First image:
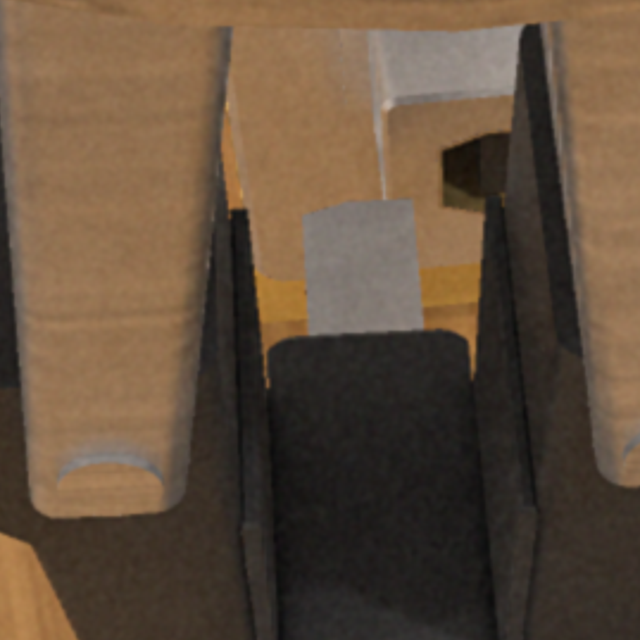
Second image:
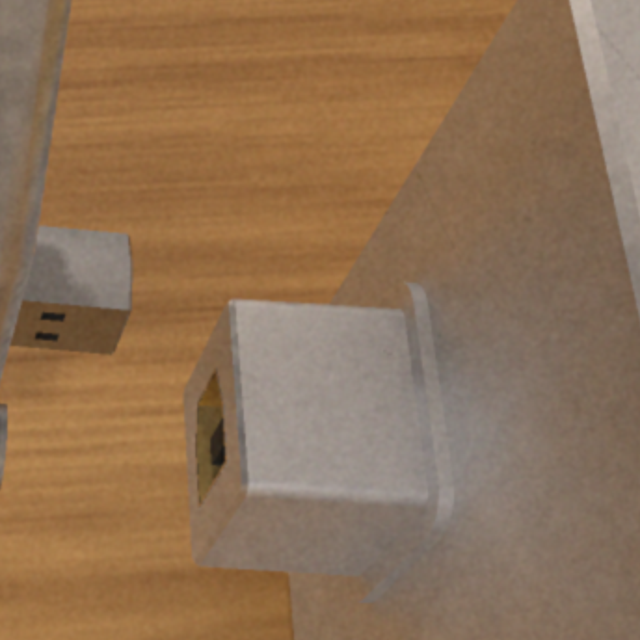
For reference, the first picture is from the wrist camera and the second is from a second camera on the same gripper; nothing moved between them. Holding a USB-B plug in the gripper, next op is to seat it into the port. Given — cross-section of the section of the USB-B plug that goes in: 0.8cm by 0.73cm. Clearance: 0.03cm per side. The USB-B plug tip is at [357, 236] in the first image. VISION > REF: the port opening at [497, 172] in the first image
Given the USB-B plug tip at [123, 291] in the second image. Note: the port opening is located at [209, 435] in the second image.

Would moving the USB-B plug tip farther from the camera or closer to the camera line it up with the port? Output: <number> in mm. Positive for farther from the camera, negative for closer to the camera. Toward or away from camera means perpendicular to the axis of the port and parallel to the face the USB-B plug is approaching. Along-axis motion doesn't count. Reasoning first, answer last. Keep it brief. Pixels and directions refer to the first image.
The first image: tip at [357, 236], port at [497, 172]
The second image: tip at [123, 291], port at [209, 435]
Let g be the gap along the axis, d the offset away from the first image's camera, and s the offset to the right in the first image
s ≈ -10.2 mm
In the first image it looks 2.6 mm out along the axis: 0.78 g + 0.63 d + 0.03 s = 2.6
In the second image it looks 7.1 mm out along the axis: 0.97 g + 0.2 d - 0.11 s = 7.1
Solving: g = 7.0 mm, d = -4.1 mm
Final answer: 4.1
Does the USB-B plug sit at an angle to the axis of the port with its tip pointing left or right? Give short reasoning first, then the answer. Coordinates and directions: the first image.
Tip at [357, 236]
30 mm back along its center line: [386, 634]
If it were straight, that would be at [403, 632]
The difference has a component of 17.1 px left
At about 16.5 px/mm, that's 17.1 / 16.5 = 1.0 mm
Its back end leans asin(1.0 / 30) = 2° that way, so its tip points right
Final answer: Right
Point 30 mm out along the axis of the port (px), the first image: [555, 541]
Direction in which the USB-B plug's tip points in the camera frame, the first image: [-0.08, -0.89, 0.45]
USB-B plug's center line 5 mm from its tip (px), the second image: [60, 286]
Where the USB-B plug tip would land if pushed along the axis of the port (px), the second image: [211, 297]
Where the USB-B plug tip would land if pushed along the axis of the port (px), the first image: [348, 156]
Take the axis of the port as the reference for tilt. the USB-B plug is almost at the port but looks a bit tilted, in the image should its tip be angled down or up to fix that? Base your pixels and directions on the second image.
its tip should be angled up.
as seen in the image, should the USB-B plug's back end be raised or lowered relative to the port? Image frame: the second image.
it should be lowered.
